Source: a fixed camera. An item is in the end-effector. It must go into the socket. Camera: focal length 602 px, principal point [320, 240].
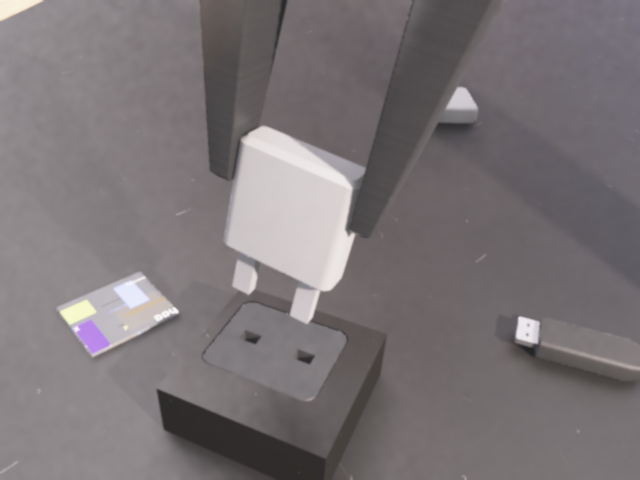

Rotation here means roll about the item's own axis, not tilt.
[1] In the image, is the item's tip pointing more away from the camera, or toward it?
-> away

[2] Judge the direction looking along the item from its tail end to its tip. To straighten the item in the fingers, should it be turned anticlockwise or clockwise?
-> anticlockwise
